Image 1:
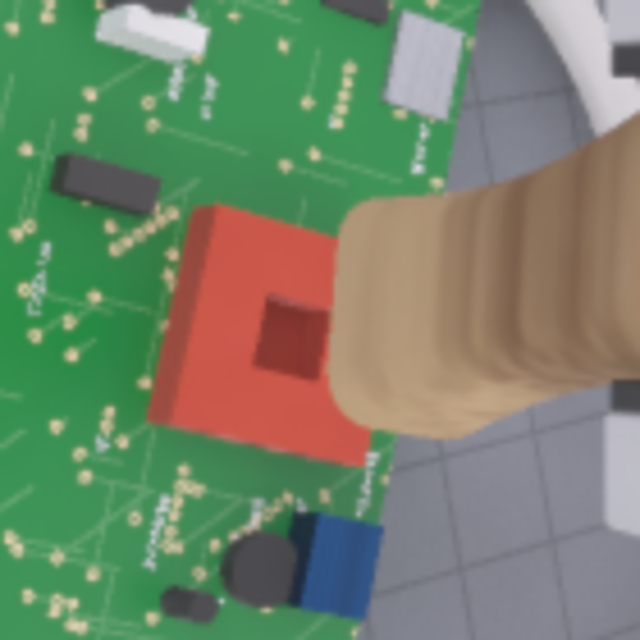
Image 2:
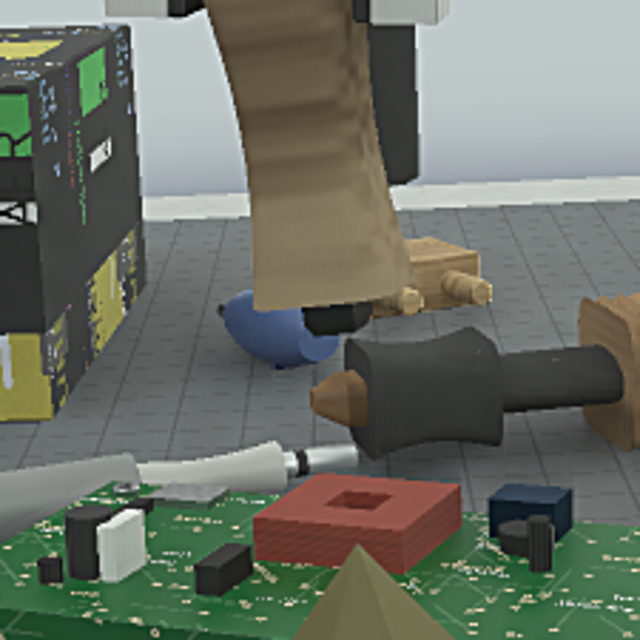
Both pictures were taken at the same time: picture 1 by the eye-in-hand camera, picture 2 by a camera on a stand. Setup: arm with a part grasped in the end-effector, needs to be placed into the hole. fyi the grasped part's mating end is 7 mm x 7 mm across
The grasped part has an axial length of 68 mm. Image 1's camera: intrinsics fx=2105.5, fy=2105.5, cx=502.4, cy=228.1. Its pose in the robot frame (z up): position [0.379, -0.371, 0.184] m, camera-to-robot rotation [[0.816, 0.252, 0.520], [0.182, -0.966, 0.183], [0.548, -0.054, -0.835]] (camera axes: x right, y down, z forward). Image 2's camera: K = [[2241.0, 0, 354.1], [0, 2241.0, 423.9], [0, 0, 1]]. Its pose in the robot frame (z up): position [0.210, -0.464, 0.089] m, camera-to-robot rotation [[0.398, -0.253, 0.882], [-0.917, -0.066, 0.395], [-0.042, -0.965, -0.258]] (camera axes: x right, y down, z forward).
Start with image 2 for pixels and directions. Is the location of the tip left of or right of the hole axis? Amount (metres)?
left, 0.001 m

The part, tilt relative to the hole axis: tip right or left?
right

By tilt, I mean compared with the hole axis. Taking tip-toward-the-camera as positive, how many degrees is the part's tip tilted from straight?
3 degrees

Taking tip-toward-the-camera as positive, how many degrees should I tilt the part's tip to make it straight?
-3 degrees

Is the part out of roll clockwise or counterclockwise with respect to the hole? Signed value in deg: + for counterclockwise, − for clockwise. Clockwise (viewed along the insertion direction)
+4

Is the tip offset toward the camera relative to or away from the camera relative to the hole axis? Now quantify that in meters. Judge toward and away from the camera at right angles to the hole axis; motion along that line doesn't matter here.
toward, 0.003 m

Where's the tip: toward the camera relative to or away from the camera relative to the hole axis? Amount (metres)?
toward, 0.003 m

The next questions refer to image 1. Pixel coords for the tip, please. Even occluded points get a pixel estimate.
(385, 327)

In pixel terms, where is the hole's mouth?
(292, 337)

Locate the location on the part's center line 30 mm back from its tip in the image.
(592, 272)

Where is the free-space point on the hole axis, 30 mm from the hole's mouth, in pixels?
(457, 334)

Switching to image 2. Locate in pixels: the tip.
(341, 330)

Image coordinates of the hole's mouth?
(358, 500)

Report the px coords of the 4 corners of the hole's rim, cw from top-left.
(322, 506), (344, 490), (394, 494), (373, 510)

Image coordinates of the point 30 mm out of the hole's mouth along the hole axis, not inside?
(349, 279)

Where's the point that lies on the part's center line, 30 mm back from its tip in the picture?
(303, 99)

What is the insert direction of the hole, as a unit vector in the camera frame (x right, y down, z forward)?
[0.04, 0.97, 0.26]

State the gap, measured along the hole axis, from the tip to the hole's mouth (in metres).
0.024 m

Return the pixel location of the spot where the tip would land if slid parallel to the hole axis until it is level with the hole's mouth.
(348, 508)

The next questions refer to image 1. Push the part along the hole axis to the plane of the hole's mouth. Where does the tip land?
(259, 331)
